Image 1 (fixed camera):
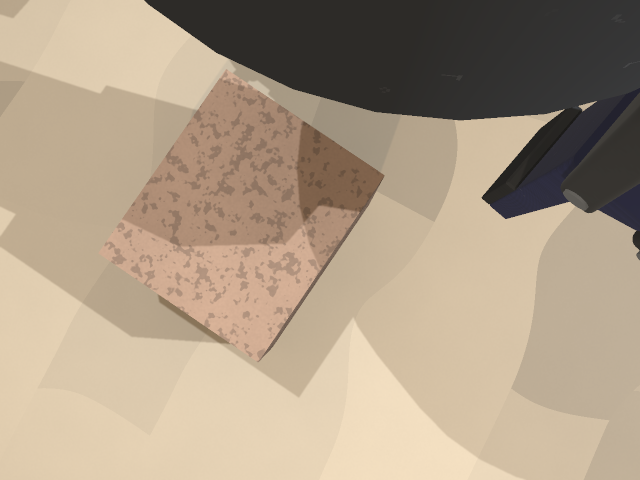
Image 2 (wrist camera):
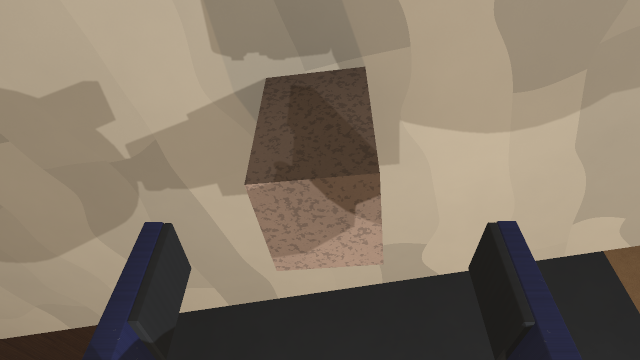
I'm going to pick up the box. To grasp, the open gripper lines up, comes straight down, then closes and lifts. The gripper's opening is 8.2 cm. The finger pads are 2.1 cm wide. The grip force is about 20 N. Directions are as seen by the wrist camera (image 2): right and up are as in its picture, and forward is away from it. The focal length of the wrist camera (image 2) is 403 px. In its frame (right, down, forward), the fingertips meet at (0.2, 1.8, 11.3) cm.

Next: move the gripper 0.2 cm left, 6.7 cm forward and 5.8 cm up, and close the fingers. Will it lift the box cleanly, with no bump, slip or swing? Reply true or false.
false

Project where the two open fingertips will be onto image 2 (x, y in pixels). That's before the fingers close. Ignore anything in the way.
(228, 92) and (412, 91)

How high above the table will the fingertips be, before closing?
3.7 cm
